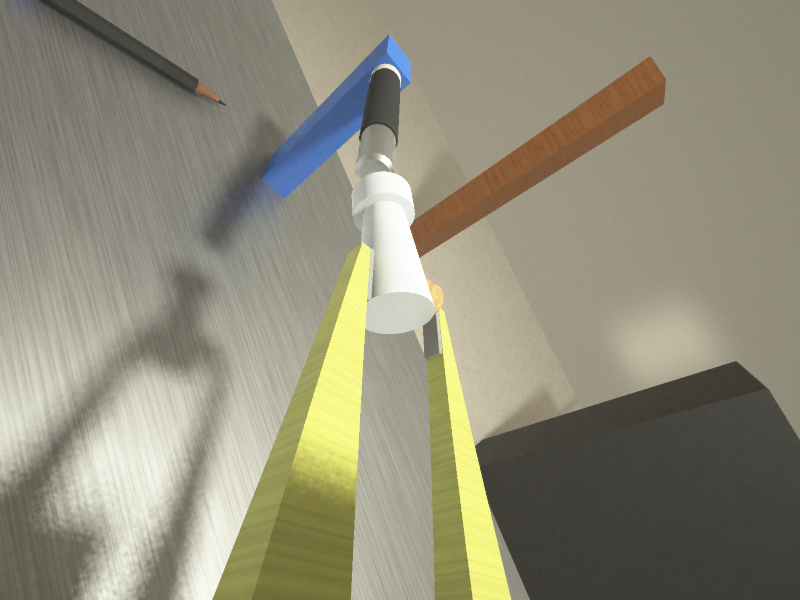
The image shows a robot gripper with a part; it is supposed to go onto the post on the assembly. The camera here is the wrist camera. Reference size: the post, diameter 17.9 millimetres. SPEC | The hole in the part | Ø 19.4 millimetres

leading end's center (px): x=381, y=195
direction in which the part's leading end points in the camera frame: [-0.11, -0.83, 0.55]

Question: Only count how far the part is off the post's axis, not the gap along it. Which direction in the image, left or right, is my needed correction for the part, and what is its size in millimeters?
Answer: Left, 4 mm

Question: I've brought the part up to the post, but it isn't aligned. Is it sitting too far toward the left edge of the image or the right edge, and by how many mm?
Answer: The right edge, 4 mm
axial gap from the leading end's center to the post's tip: 25 mm
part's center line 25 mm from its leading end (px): x=387, y=241

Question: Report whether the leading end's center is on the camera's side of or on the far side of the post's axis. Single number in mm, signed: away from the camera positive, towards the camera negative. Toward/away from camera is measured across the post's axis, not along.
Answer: -5

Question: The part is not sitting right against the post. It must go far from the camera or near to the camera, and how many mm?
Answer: Far from the camera, by 5 mm.
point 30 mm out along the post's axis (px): x=369, y=211

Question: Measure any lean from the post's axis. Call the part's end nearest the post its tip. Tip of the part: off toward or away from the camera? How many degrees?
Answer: Toward, 8°

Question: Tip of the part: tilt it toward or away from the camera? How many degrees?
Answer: Away, 8°
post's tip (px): x=374, y=173

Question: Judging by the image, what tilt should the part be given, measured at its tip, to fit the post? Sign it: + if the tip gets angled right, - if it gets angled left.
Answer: 8°

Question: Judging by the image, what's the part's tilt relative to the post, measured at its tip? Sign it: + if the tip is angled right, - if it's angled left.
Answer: -8°
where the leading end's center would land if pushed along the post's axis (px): x=384, y=165
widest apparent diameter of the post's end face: 31 px
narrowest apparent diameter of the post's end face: 27 px
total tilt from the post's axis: 12 deg
